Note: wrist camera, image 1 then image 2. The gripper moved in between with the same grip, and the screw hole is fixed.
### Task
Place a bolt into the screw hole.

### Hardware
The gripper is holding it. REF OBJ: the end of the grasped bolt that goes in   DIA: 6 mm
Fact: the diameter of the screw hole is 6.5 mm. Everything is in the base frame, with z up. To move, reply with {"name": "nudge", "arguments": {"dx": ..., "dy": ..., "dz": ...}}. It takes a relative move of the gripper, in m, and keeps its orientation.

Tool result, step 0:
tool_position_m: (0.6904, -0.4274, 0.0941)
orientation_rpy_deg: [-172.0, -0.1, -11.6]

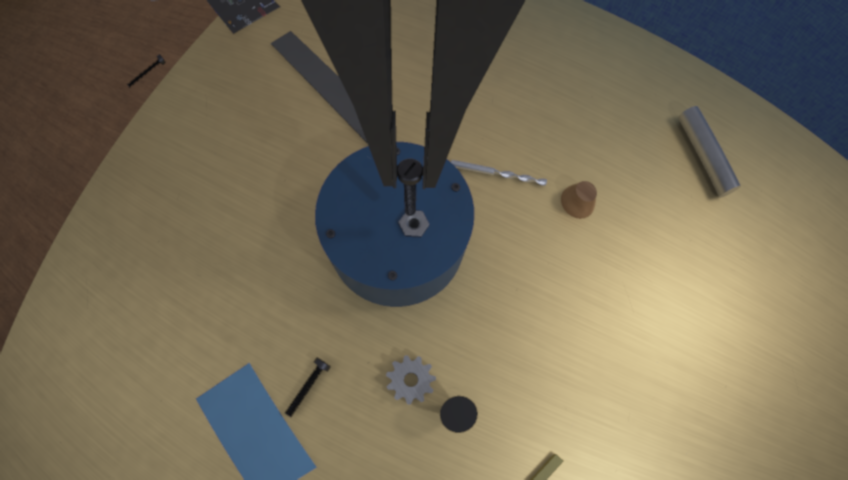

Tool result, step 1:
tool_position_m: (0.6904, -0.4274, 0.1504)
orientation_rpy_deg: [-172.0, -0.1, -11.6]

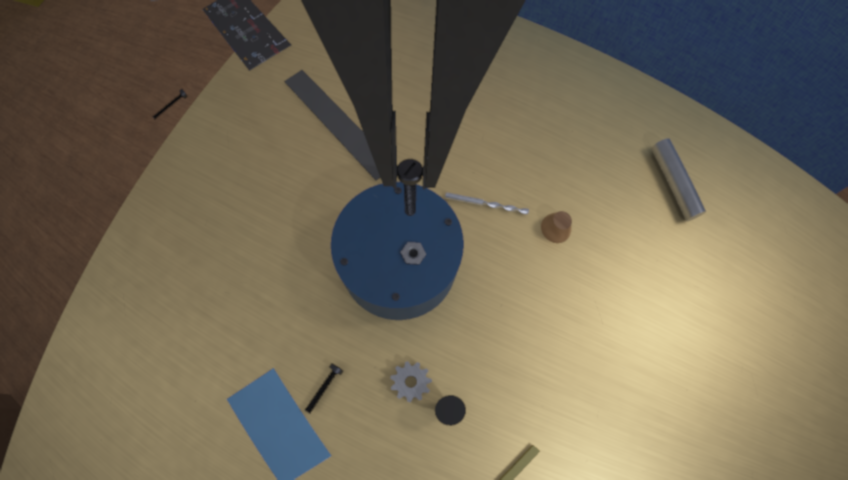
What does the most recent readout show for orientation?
[-172.0, -0.1, -11.6]
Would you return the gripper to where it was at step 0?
{"name": "nudge", "arguments": {"dx": 0.0000, "dy": 0.0000, "dz": -0.0563}}
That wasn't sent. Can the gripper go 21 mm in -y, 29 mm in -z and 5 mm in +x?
{"name": "nudge", "arguments": {"dx": 0.0050, "dy": -0.0210, "dz": -0.0290}}
